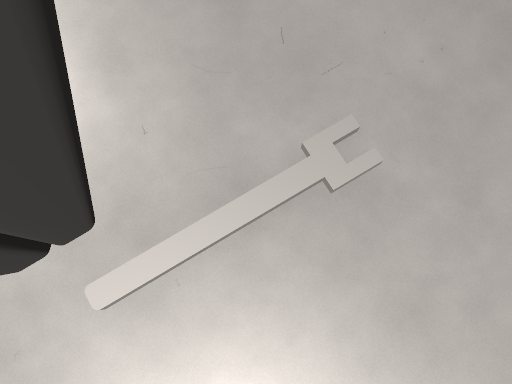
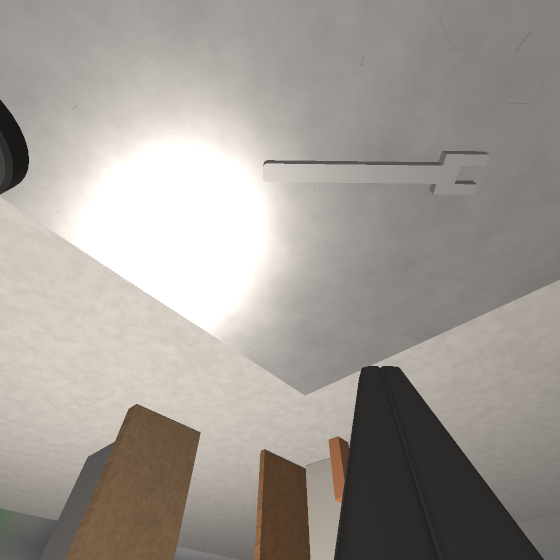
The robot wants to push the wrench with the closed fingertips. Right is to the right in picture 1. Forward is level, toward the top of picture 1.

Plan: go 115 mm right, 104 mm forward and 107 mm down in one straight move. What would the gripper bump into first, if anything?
Nothing
